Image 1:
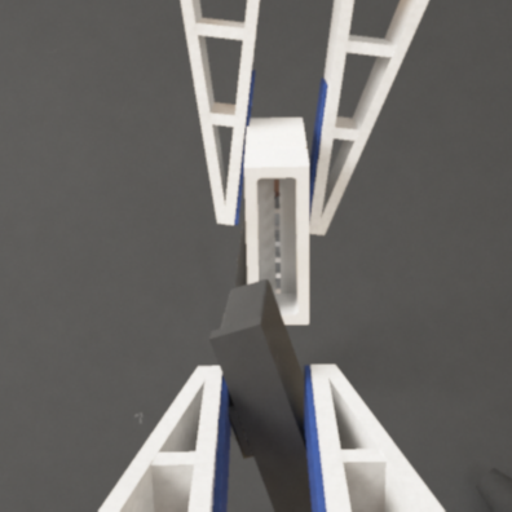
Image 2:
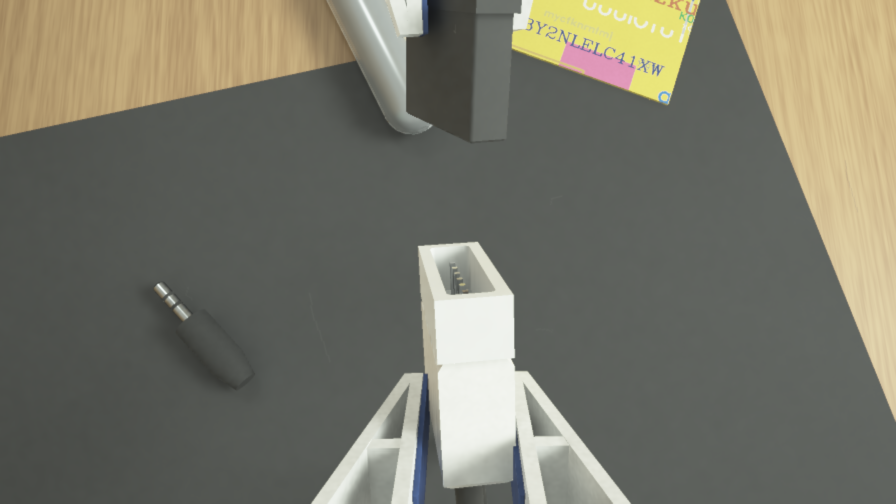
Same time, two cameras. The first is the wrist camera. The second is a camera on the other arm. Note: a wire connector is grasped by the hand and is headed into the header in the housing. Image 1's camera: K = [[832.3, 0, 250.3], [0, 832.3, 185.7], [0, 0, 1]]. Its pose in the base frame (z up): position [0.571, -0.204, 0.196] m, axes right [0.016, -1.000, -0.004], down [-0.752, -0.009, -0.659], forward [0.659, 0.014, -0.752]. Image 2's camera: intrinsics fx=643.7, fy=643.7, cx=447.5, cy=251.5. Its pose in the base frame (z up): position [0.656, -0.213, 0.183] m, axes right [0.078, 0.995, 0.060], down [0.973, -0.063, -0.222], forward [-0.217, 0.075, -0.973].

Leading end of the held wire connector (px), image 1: (276, 358)
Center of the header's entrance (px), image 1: (277, 248)
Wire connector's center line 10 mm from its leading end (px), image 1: (272, 397)
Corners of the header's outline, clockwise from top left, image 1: (256, 177), (297, 177), (298, 314), (259, 315)
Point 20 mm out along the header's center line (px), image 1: (280, 322)
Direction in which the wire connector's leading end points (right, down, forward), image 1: [0.07, -0.23, 0.97]
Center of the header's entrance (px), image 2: (459, 267)
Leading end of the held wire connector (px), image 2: (451, 125)
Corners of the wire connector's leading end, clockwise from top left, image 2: (404, 113), (437, 111), (507, 141), (469, 144)
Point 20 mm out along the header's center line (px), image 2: (452, 104)
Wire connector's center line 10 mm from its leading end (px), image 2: (453, 44)
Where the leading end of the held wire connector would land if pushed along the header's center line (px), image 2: (456, 253)
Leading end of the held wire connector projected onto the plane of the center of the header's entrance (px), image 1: (274, 291)

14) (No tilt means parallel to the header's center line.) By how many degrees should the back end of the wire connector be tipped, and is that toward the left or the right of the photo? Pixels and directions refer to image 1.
3°, toward the right.

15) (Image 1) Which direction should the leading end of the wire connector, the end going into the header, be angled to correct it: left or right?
left

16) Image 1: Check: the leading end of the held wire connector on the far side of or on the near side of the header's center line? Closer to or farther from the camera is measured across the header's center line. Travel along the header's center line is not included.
Far side

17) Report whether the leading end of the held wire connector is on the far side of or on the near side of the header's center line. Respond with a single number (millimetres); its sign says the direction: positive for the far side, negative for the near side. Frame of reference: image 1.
6.7

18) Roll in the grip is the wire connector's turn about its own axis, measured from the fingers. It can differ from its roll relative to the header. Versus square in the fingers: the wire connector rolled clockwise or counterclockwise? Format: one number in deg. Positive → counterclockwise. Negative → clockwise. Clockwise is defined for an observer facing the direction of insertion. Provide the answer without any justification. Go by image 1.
18

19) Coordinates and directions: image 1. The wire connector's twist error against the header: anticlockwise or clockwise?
The twist error is anticlockwise.

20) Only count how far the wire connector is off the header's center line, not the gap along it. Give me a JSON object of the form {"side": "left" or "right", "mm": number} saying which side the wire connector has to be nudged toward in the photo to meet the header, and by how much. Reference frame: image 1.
{"side": "right", "mm": 0.6}

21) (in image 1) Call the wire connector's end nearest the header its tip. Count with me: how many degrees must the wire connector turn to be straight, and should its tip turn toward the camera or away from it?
8 degrees, toward the camera.

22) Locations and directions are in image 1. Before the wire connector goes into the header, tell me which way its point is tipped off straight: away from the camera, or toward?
Away

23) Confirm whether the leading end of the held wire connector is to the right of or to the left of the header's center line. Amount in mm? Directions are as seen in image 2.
0.3 mm left

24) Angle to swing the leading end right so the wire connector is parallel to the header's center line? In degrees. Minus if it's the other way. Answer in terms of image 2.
4

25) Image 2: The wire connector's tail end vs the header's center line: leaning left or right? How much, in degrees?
4 degrees right
